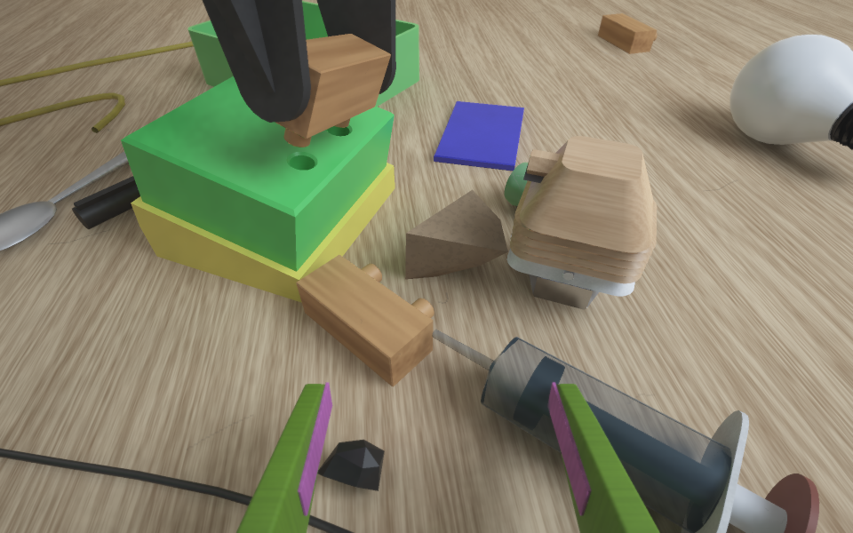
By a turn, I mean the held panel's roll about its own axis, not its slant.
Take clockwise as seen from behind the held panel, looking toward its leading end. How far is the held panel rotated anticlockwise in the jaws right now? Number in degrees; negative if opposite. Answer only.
4
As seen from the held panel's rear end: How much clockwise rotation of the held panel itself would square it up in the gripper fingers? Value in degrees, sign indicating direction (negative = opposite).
4
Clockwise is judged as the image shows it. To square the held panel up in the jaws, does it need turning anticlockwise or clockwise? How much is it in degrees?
Clockwise, 4°
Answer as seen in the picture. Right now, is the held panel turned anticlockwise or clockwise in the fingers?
Anticlockwise
